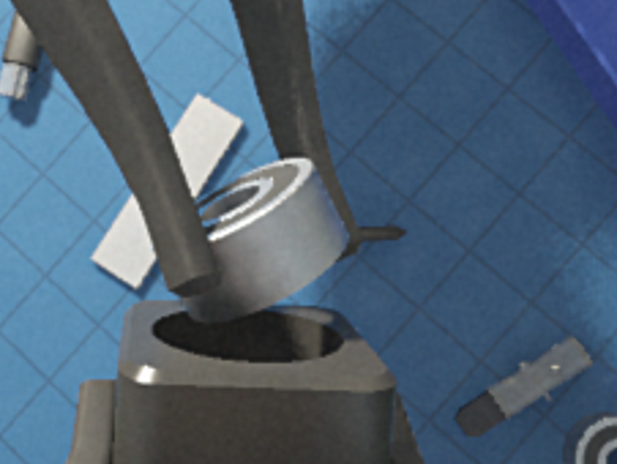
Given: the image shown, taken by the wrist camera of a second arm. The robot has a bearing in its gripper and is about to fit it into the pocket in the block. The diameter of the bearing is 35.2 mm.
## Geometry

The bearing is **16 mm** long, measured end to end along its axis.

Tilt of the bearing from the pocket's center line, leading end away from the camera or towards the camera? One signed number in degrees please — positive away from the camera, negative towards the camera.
10

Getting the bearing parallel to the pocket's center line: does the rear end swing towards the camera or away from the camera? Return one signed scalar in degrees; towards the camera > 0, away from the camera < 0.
-10

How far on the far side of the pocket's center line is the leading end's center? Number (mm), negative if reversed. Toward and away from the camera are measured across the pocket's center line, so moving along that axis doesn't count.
11.9

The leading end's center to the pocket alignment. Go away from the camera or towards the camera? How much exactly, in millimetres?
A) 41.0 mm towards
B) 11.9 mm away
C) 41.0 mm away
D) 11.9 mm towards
D
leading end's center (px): (266, 271)
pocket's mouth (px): (246, 332)
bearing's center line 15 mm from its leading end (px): (231, 206)
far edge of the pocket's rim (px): (248, 308)
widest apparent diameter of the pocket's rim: 192 px
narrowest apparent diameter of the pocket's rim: 54 px
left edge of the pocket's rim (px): (151, 325)
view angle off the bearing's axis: 71°
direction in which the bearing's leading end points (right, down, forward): [0.47, 0.86, 0.20]
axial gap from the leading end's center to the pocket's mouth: 9.3 mm
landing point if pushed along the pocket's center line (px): (263, 317)
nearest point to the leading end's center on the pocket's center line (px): (249, 283)
